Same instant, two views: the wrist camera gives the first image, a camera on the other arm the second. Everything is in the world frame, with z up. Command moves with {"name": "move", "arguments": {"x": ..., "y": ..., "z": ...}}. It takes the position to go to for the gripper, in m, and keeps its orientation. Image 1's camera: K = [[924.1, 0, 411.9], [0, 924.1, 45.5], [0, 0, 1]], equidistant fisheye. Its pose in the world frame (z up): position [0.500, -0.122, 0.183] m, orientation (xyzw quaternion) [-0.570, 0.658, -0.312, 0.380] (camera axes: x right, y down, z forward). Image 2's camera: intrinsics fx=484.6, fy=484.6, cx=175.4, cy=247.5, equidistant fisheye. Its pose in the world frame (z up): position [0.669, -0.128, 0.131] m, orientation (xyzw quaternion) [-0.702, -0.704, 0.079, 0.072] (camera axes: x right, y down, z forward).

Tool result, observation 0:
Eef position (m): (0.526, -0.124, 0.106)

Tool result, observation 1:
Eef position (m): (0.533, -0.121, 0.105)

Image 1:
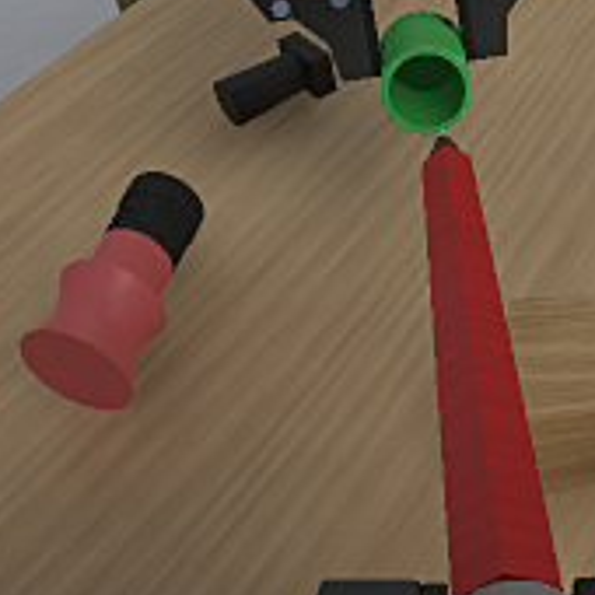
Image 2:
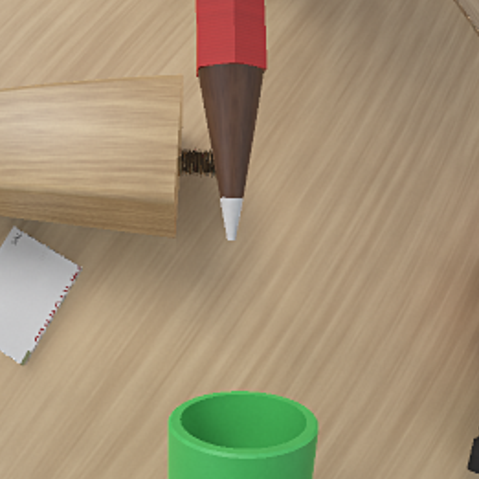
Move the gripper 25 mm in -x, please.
{"name": "move", "arguments": {"x": 0.508, "y": -0.121, "z": 0.105}}
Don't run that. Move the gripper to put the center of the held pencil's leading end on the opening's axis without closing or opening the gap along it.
{"name": "move", "arguments": {"x": 0.534, "y": -0.119, "z": 0.107}}
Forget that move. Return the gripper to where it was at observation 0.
{"name": "move", "arguments": {"x": 0.526, "y": -0.124, "z": 0.106}}
